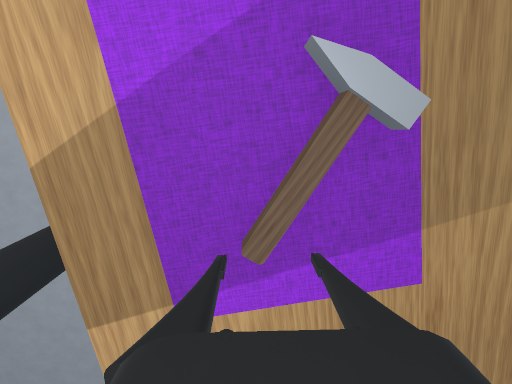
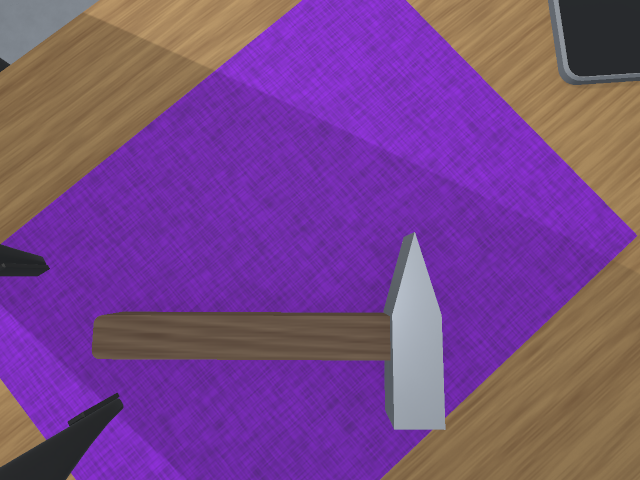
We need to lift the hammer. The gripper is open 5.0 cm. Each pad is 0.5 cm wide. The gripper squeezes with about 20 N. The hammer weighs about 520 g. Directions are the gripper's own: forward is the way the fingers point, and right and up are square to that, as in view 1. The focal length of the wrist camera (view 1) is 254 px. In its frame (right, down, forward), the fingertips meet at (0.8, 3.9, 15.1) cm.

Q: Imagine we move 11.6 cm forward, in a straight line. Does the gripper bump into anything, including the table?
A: Yes

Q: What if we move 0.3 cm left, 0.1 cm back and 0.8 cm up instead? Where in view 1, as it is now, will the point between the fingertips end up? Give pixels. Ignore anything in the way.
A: (263, 246)

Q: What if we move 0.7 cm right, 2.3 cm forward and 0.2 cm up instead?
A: (277, 237)

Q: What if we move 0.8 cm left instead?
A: (254, 257)

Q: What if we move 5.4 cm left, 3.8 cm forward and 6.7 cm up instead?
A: (185, 141)
